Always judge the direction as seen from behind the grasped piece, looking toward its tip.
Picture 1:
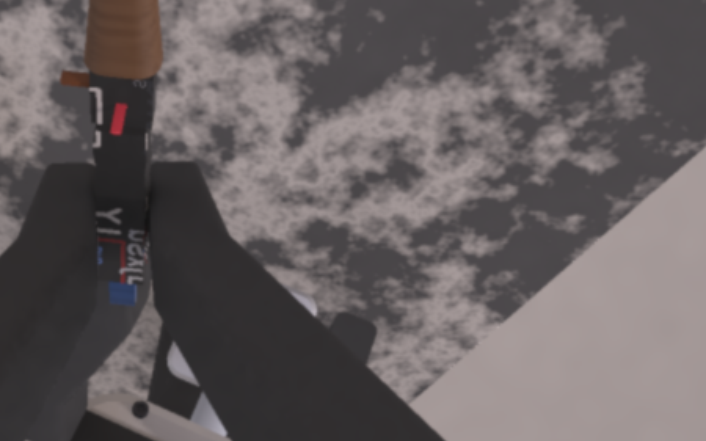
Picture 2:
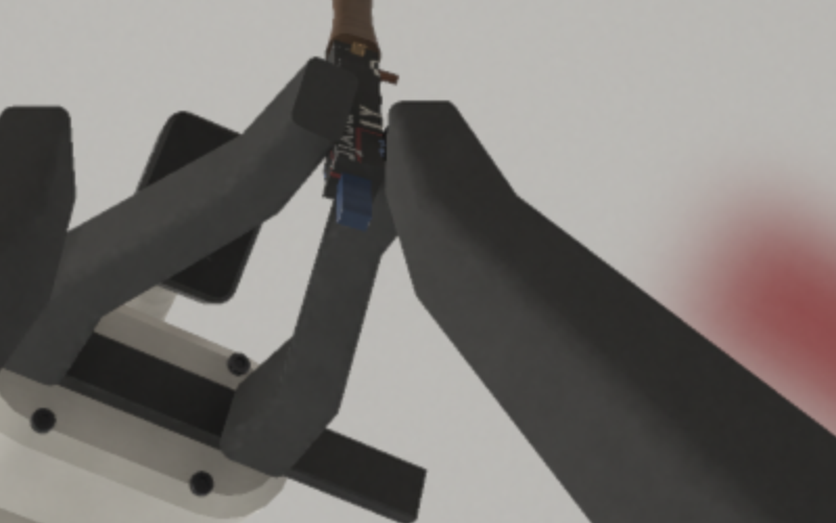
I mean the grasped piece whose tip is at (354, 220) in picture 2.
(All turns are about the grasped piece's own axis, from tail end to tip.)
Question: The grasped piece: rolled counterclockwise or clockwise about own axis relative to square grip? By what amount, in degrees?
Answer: Clockwise, 9 deg
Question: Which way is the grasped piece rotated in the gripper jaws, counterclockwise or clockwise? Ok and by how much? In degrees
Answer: Clockwise, 9 deg
